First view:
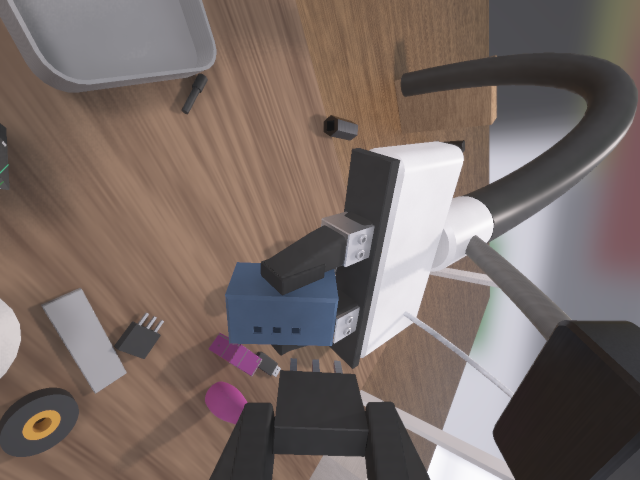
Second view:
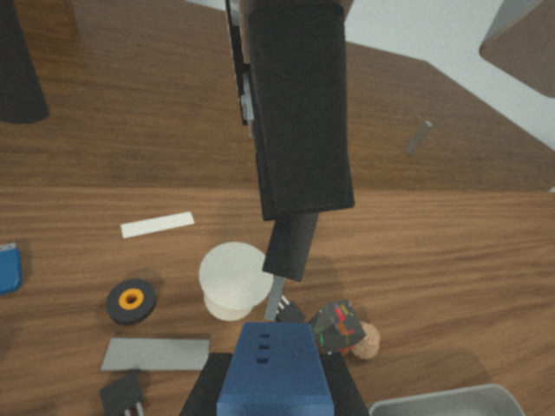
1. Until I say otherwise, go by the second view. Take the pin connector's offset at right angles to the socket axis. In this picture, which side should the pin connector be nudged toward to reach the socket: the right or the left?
It should be nudged toward the left.
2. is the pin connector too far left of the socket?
no
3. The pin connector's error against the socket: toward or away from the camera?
Toward
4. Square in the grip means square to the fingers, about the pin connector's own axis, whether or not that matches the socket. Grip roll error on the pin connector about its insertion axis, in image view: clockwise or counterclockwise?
clockwise
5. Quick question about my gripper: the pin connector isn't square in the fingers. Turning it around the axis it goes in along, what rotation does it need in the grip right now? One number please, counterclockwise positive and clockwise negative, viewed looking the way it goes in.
6°
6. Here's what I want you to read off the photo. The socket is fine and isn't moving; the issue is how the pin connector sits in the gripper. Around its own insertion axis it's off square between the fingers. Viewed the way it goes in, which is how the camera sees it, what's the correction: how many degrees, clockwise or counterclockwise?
6 degrees counterclockwise
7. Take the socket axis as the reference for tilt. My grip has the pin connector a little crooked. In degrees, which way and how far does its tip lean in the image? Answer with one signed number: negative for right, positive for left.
14°
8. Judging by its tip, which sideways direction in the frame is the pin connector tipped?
Left
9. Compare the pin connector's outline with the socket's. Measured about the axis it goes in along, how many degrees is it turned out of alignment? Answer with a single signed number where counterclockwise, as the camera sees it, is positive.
-2 degrees
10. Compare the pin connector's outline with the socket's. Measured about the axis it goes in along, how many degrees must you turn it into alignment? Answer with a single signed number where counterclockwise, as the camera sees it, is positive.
+2 degrees
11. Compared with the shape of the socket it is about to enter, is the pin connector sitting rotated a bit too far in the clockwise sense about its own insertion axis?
Yes
